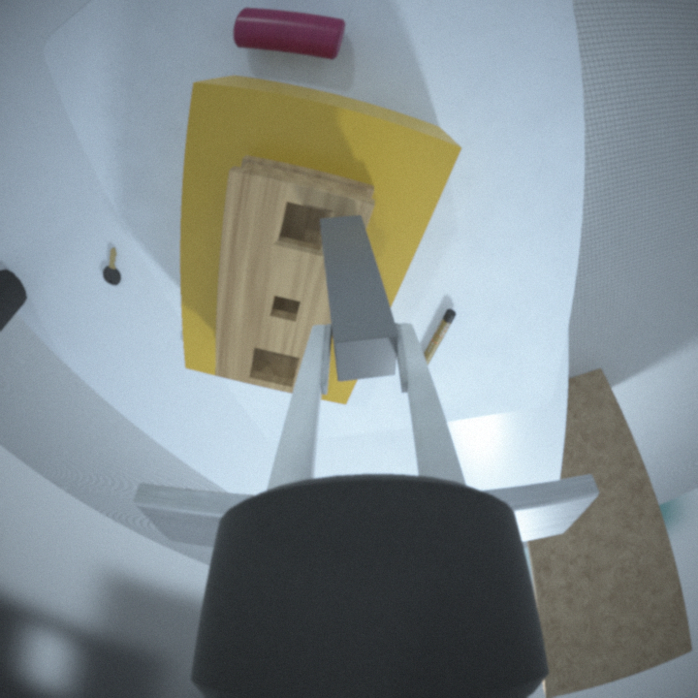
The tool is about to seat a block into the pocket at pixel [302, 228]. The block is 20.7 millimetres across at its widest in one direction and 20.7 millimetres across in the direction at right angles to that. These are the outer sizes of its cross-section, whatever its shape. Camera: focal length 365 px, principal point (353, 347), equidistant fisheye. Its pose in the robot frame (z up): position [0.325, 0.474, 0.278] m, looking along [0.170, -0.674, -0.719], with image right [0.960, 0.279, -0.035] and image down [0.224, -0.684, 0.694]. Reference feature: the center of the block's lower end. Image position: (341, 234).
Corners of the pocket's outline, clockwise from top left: (285, 202), (330, 213), (319, 252), (277, 242)
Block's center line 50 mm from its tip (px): (353, 292)
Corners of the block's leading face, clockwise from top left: (320, 218), (360, 215), (360, 248), (323, 251)
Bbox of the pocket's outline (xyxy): [277, 202, 330, 252]
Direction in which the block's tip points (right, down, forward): [-0.12, -0.72, 0.68]
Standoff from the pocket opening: 4.1 mm
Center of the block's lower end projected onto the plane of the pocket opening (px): (341, 230)
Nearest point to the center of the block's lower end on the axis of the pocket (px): (301, 231)

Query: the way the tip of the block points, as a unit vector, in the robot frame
[-0.16, 0.00, -0.99]

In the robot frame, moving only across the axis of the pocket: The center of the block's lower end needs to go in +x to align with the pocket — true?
No

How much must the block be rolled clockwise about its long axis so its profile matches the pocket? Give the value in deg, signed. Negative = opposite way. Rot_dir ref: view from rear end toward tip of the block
18

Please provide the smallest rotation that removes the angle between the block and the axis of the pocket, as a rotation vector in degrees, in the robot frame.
[0, -9, 0]

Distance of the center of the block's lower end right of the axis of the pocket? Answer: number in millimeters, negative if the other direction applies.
20.2

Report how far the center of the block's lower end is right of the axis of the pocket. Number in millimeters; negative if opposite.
20.2

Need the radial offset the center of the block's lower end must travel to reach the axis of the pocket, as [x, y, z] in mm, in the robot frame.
[-20.1, -4.3, 0.0]

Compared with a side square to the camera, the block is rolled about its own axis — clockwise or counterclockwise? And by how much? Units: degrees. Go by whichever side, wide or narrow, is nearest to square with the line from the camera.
Clockwise, 7 deg
